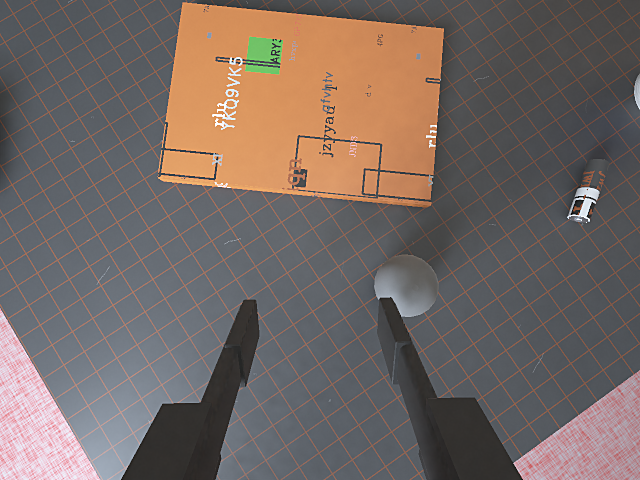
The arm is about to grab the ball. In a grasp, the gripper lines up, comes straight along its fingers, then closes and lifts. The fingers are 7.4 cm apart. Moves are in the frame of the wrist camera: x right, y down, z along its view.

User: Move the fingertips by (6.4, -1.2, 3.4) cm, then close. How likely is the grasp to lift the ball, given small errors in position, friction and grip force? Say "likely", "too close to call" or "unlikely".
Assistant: likely

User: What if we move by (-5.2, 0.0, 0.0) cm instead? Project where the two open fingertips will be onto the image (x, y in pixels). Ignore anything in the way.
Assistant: (174, 317) and (294, 315)

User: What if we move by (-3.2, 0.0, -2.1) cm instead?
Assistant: (193, 327) and (327, 325)
